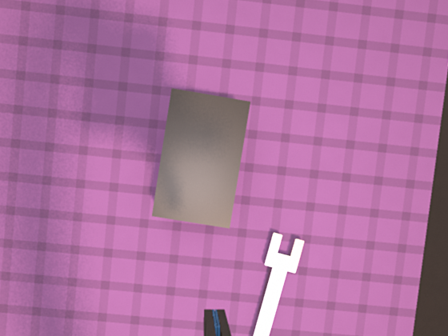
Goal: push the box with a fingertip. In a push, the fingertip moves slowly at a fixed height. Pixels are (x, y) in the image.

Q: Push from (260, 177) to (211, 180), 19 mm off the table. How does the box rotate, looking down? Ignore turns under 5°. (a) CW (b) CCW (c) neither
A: a
